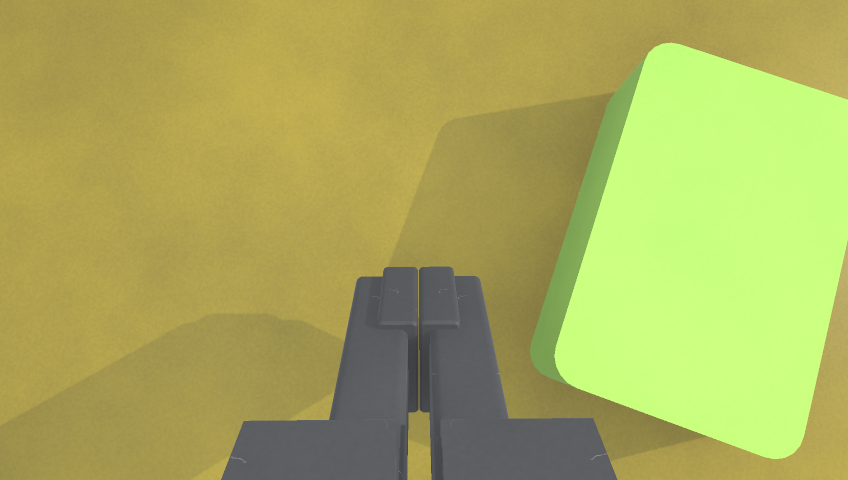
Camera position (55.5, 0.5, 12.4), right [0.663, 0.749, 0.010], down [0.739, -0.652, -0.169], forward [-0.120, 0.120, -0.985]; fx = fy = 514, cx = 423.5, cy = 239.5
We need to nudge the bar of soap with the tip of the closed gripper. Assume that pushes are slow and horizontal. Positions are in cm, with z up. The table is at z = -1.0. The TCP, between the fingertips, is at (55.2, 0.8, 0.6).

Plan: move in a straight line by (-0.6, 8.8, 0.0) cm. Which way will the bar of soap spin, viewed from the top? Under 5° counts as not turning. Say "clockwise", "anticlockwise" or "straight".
clockwise

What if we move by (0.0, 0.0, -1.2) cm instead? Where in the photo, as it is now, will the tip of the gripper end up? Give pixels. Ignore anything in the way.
(418, 311)

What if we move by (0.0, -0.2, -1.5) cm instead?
(414, 315)
